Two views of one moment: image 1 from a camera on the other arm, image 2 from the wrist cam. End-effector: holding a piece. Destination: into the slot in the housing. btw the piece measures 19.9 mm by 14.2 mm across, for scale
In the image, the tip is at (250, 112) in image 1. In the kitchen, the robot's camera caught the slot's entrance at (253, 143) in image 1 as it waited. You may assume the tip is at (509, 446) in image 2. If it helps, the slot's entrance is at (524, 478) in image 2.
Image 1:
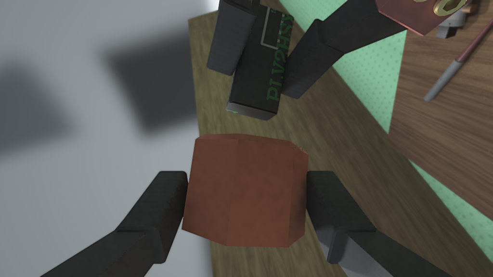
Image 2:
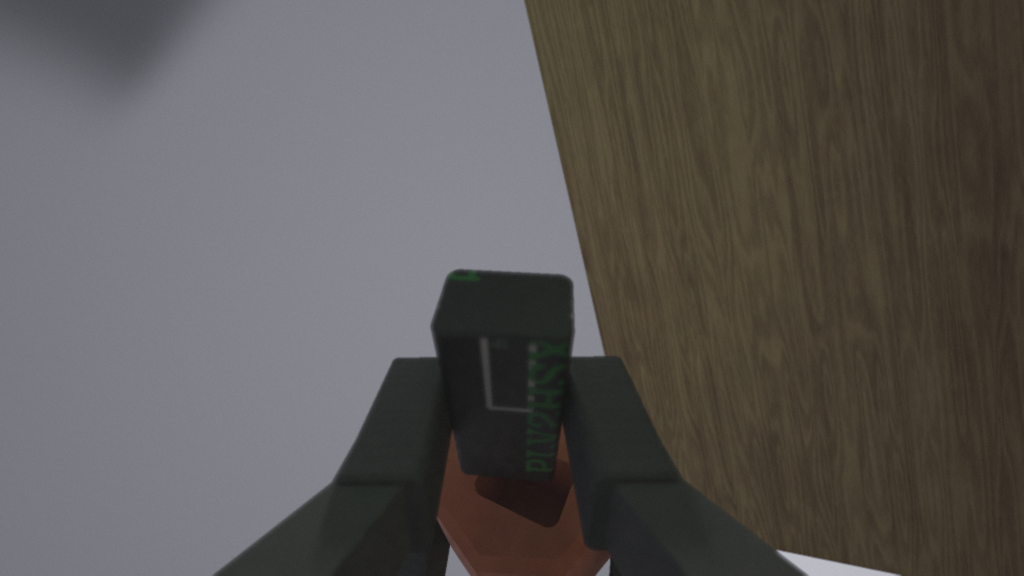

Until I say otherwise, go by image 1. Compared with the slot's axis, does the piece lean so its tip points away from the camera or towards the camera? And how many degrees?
1° away
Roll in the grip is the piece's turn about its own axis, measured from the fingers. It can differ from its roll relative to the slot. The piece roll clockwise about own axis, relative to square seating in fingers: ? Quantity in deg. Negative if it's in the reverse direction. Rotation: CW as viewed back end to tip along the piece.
6
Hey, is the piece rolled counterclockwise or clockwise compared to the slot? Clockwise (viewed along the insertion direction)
Counterclockwise
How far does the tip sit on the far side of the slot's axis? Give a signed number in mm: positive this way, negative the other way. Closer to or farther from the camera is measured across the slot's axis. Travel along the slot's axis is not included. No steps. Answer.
0.4
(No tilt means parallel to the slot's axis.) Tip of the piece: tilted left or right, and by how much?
Left by 5°
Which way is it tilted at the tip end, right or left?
left
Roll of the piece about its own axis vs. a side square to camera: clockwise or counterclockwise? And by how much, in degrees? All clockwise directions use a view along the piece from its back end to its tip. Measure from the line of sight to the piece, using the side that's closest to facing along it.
10° counterclockwise
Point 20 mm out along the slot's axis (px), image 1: (258, 96)
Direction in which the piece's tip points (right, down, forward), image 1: [-0.19, 0.97, -0.16]
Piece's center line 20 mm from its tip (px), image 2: (508, 394)
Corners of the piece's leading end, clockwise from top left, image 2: (472, 416), (553, 422), (552, 480), (461, 472)
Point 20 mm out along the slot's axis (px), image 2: (518, 433)
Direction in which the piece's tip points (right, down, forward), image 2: [0.01, 0.75, 0.66]
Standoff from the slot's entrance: 12.8 mm
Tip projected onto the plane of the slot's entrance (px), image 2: (514, 474)
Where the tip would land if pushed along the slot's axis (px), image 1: (247, 142)
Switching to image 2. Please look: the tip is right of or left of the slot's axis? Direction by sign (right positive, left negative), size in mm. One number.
-2.2
